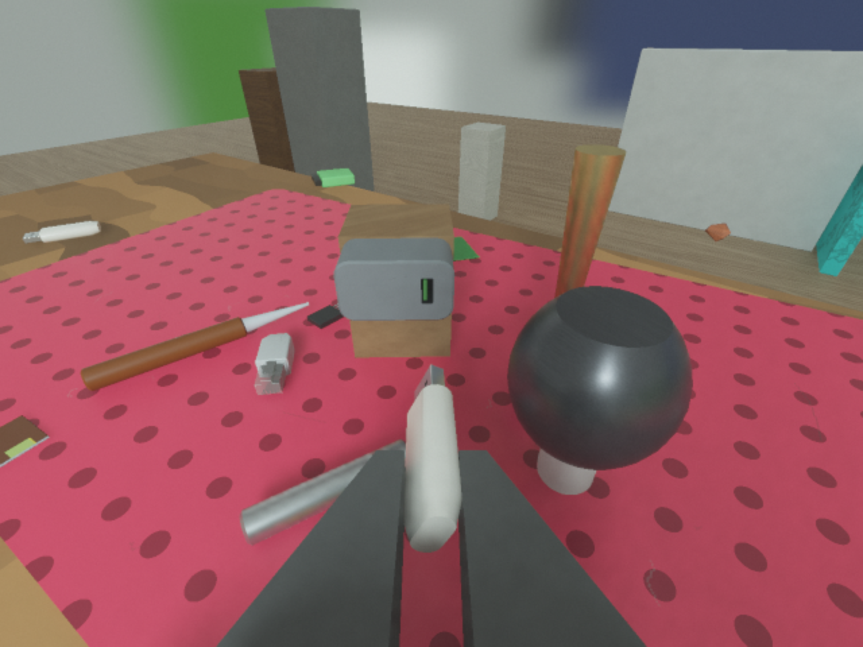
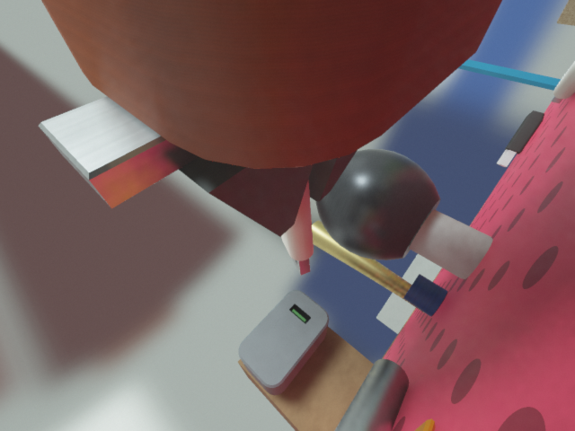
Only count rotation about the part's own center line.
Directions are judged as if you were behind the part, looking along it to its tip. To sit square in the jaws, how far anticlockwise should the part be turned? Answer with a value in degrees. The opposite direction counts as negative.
26
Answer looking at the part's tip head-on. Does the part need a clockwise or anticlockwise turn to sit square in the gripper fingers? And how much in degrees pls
clockwise, 26°
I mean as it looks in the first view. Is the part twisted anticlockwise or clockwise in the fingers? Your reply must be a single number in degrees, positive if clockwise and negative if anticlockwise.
26
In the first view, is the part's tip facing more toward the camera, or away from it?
away
